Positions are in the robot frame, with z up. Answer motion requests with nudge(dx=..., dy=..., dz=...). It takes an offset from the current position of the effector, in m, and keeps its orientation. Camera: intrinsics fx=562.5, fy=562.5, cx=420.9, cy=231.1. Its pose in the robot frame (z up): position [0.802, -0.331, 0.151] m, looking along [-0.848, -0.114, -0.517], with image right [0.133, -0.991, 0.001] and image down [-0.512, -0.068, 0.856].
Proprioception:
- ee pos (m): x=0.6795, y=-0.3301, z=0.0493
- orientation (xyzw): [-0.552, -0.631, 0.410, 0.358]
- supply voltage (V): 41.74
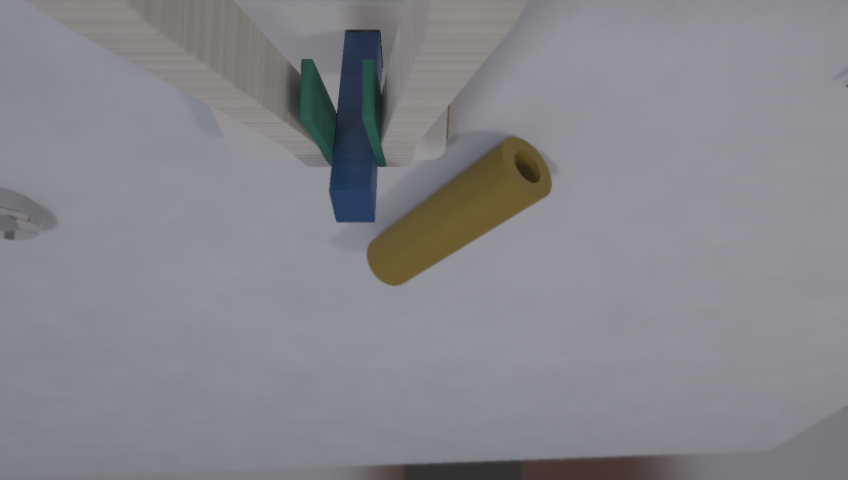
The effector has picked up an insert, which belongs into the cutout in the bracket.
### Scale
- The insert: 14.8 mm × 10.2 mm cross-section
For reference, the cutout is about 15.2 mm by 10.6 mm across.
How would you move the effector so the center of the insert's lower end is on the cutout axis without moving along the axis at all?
nudge(dx=0.0000, dy=-0.0001, dz=0.0000)
